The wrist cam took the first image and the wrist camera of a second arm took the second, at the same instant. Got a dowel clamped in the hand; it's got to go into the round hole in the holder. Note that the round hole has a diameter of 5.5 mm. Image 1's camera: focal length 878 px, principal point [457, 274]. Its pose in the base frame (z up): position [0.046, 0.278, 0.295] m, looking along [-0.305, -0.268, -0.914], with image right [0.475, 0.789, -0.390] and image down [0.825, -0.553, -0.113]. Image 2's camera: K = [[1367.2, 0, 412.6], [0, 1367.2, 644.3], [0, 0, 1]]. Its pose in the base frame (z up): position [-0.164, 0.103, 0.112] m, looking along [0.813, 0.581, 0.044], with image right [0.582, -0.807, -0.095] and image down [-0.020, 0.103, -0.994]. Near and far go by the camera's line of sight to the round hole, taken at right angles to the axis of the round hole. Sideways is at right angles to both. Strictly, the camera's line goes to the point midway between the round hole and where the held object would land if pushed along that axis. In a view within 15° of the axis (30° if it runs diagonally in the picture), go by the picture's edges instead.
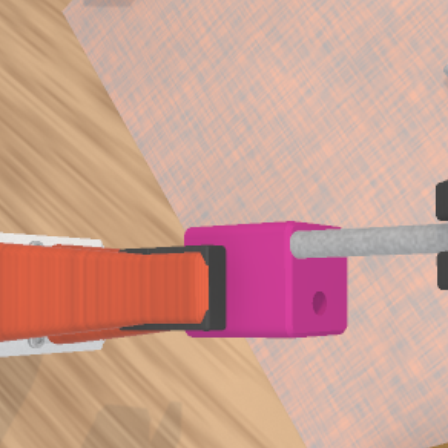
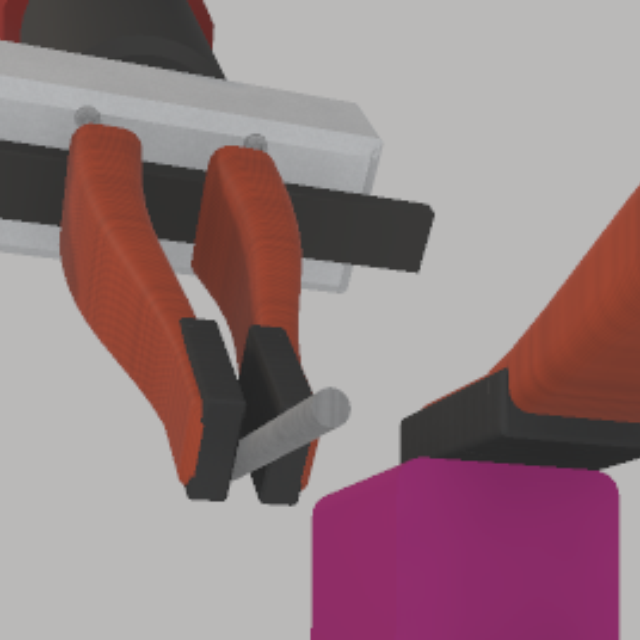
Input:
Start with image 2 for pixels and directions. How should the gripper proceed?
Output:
Move the dowel 26.9 mm toward the bottom of the picture and 1.5 mm further from the camera. Then guide it straight in.
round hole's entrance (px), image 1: [319, 303]
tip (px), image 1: [298, 244]
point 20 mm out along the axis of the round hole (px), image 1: [397, 302]
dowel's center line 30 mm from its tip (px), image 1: [434, 238]
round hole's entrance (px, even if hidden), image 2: [447, 592]
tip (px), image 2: [331, 407]
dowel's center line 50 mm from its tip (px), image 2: [237, 461]
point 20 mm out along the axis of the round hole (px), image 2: [390, 601]
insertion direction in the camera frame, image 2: [0.37, -0.03, -0.93]
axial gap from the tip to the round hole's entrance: 12.0 mm
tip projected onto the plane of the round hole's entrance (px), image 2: [362, 389]
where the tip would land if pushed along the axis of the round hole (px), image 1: [248, 247]
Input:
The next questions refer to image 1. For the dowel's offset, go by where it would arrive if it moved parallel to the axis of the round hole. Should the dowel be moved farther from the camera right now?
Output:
Yes
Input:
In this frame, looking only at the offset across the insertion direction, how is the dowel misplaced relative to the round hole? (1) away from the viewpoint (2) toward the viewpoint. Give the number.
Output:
2
